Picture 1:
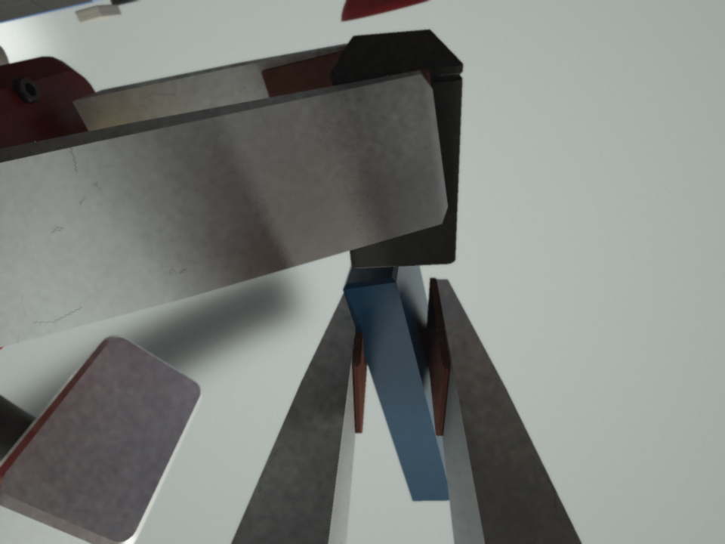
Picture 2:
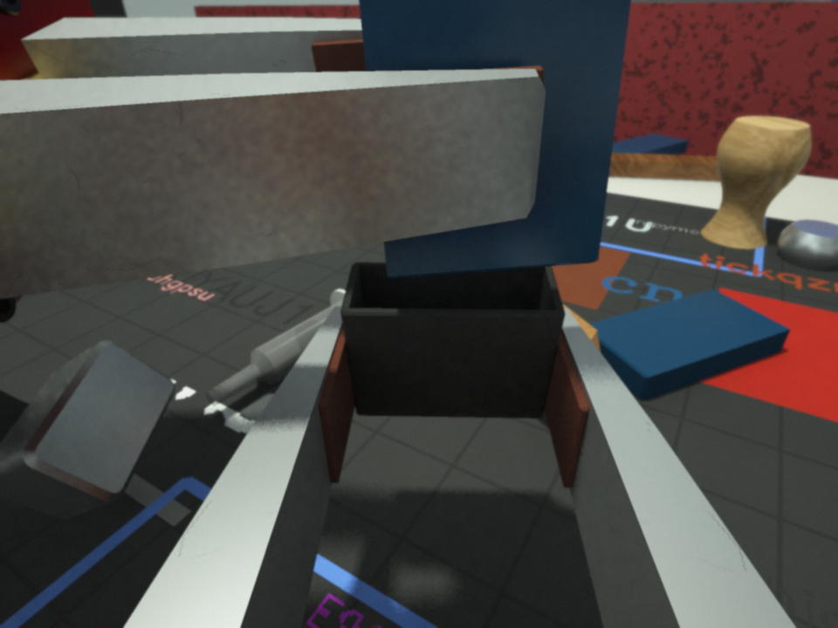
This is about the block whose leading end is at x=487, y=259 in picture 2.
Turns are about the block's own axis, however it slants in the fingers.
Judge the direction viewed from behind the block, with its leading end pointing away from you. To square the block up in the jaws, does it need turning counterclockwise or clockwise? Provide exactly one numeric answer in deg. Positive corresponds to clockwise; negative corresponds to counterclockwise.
5.0
